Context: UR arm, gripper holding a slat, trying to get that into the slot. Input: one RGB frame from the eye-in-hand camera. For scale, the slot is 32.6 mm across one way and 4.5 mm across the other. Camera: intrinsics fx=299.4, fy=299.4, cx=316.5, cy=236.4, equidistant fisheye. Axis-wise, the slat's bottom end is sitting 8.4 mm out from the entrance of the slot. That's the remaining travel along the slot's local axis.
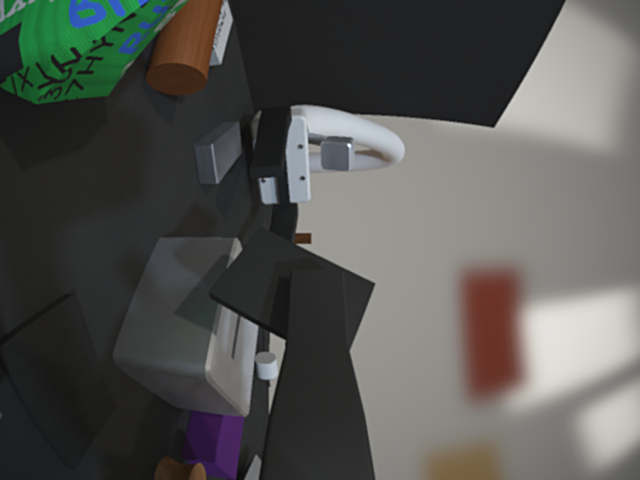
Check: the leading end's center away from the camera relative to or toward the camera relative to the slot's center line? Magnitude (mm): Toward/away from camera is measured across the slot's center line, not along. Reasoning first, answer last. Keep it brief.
Leading end at [236, 259], slot at [237, 325]
Gap along the axis ≈ 8.4 mm
Pushed straight in, it lands at [213, 259]
Its miss has a component of 26.0 px toward the camera
Scale that way ≈ 0.75 px/mm
Offset = 26.0 / 0.75 = 34.7 mm
Answer: Toward, 34.7 mm
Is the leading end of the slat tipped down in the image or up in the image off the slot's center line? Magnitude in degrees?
Up, 27°
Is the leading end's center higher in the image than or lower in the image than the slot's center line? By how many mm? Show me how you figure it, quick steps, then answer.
Leading end at [236, 259], slot at [237, 325]
Gap along the axis ≈ 8.4 mm
Pushed straight in, it lands at [213, 259]
Its miss has a component of 63.7 px up in the image
Scale that way ≈ 2.55 px/mm
Offset = 63.7 / 2.55 = 25.0 mm
Answer: Higher, 25.0 mm
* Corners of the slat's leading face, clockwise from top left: [261, 226], [260, 233], [209, 297], [208, 291]
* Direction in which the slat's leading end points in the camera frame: [-0.89, -0.44, 0.11]
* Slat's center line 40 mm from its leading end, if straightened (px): [357, 260]
